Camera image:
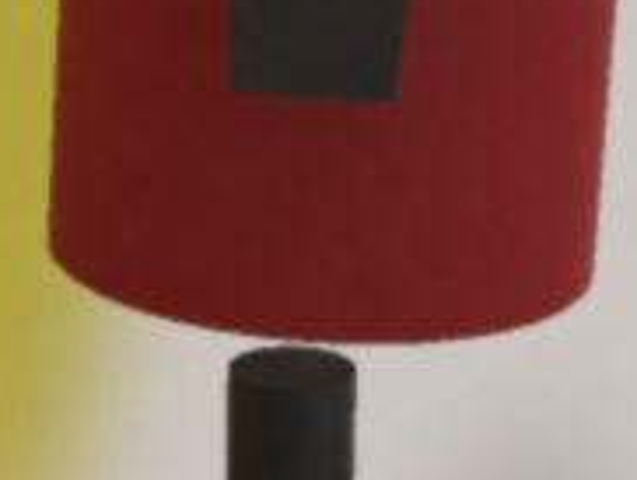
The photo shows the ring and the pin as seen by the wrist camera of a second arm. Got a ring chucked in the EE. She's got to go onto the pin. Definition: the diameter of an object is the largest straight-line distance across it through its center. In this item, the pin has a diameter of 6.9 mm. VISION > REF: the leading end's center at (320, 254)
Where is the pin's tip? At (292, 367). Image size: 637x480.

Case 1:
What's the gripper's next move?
Swing the ring's tail end 2.4 degrees left, pivoting on its leading end. Move the ring 1 mm left and 2 mm to the far side. Then guide it straight on.
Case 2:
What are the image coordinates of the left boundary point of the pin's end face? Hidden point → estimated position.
(227, 365)
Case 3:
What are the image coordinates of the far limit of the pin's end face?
(292, 345)
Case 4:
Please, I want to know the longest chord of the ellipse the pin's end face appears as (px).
129
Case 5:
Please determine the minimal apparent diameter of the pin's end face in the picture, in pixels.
44
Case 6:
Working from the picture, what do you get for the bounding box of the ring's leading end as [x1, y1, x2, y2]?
[46, 181, 592, 347]
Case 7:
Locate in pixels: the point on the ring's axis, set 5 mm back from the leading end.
(326, 160)
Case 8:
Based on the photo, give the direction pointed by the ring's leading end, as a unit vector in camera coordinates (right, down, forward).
[-0.07, 0.99, 0.14]
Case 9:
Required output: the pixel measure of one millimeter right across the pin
18.8
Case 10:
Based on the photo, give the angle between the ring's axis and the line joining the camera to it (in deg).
73.1
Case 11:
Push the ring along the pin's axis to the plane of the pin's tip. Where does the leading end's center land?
(317, 379)
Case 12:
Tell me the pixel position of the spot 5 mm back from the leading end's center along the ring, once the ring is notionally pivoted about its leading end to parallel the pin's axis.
(322, 160)
